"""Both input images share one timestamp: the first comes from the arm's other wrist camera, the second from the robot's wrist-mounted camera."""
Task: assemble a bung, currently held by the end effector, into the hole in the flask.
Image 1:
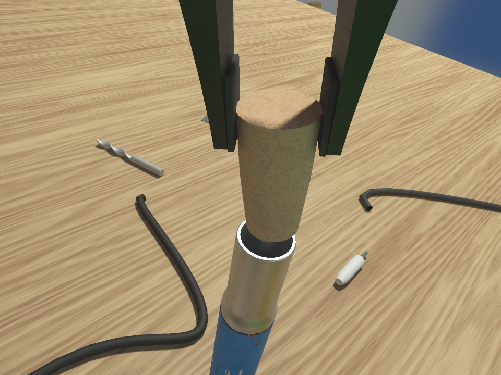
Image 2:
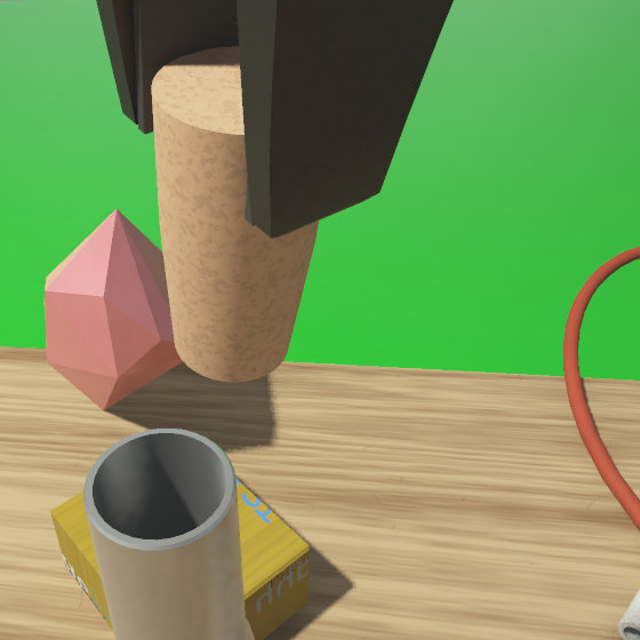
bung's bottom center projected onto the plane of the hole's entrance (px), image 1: [261, 265]
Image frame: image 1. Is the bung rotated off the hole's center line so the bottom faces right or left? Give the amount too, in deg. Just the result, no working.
right, 8°
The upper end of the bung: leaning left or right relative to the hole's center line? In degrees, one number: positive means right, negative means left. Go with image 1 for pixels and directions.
-8
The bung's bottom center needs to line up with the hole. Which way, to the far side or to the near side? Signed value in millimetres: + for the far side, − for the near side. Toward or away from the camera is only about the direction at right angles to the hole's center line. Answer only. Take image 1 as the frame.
+13.5
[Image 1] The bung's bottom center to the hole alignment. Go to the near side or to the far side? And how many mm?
far side, 13.5 mm
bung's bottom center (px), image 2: [231, 338]
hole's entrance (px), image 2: [159, 482]
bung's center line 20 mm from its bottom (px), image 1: [275, 169]
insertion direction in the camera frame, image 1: [-0.14, 0.76, 0.64]
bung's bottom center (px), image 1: [272, 222]
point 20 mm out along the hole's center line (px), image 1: [276, 196]
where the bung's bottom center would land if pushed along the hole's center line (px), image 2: [238, 445]
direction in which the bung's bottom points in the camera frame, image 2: [0.00, 0.77, 0.64]
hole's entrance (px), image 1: [266, 236]
